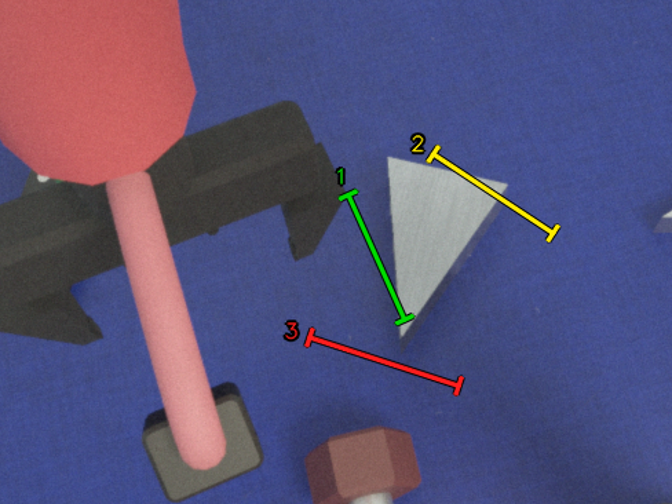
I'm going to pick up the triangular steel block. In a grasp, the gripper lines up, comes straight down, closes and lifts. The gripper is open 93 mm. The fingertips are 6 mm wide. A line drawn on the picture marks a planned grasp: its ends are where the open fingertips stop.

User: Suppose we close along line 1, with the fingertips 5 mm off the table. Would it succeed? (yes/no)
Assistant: no
